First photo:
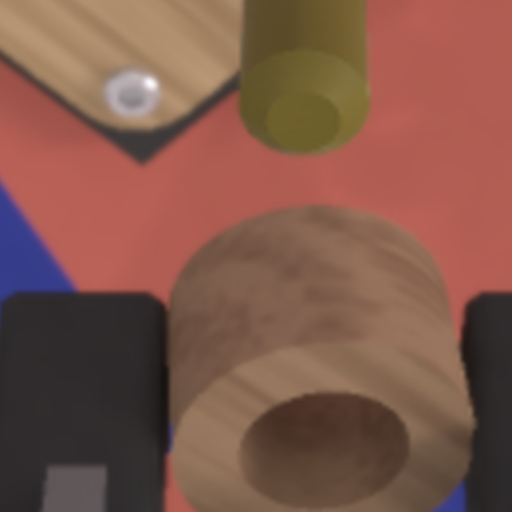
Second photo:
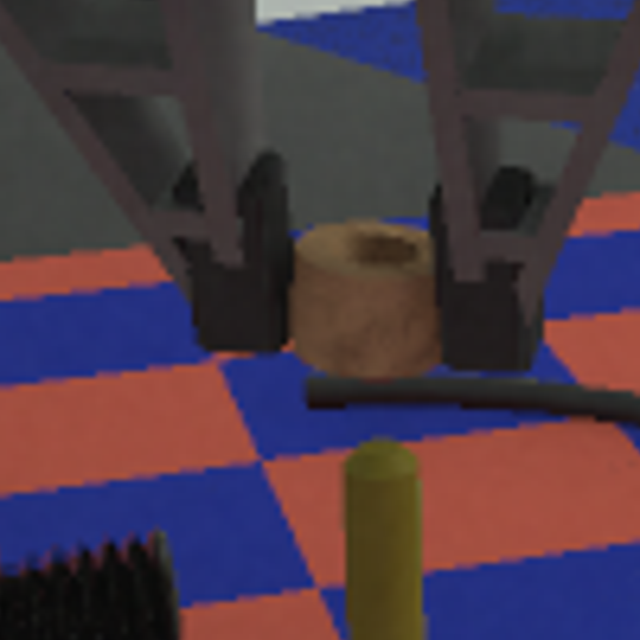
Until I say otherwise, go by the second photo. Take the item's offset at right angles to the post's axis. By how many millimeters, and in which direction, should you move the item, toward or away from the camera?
3.6 mm away from the camera

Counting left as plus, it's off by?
0.8 mm

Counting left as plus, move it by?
-0.8 mm

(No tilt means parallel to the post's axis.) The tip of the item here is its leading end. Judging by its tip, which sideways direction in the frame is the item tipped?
Left

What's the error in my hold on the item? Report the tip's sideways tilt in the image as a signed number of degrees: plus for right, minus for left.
-5°

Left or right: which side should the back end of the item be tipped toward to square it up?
Left
